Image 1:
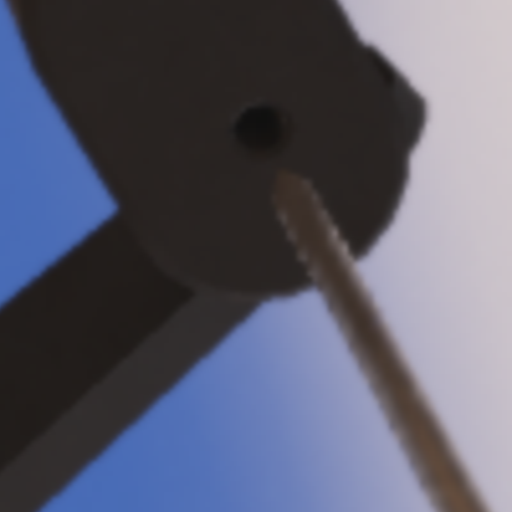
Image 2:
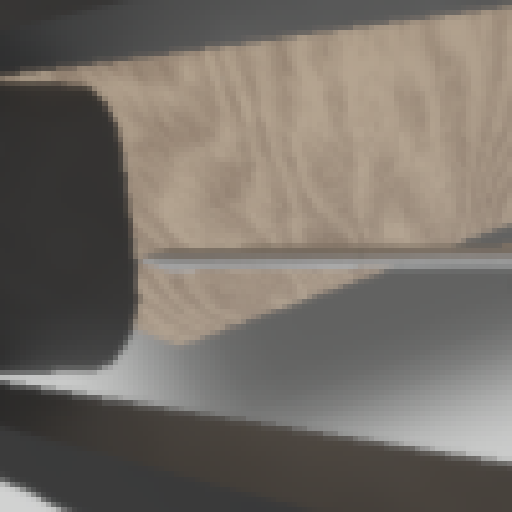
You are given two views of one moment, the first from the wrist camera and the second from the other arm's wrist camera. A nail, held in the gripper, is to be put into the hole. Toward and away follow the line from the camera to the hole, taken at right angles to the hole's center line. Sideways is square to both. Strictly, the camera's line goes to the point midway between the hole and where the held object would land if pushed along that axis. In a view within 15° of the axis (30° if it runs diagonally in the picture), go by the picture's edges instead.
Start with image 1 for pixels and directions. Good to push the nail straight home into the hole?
Yes. It's lined up and straight, so slide it straight in.
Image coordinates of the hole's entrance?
(260, 131)
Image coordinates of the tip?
(280, 172)
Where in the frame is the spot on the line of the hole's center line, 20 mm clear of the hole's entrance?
(352, 301)
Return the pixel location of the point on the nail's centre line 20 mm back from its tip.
(378, 354)
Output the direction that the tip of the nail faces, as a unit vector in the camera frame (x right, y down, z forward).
[0.00, -0.43, 0.90]
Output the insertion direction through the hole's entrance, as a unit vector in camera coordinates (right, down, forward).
[0.00, -0.43, 0.90]
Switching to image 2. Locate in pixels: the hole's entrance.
(85, 260)
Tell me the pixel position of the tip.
(139, 259)
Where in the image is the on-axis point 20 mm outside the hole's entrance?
(279, 258)
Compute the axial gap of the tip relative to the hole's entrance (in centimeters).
0.53
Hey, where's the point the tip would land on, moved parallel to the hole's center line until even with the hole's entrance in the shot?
(86, 260)
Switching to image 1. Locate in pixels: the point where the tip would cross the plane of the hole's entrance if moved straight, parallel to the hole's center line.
(258, 131)
